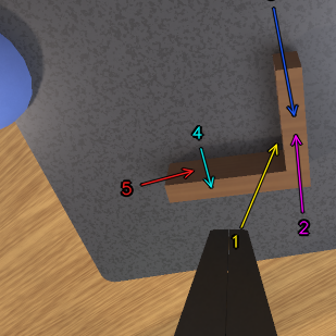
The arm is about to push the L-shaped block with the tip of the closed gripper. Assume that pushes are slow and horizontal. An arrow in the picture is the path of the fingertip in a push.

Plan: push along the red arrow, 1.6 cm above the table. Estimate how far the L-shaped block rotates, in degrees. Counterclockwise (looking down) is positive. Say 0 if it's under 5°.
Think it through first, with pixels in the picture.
The push goes from (141, 184) to (192, 171).
In the picture, it goes mostly right.
The center of mass is at (259, 149).
The push's line passes through the center of mass.
Pushing right, through the center of mass, slides it with almost no turn.
Answer: 0
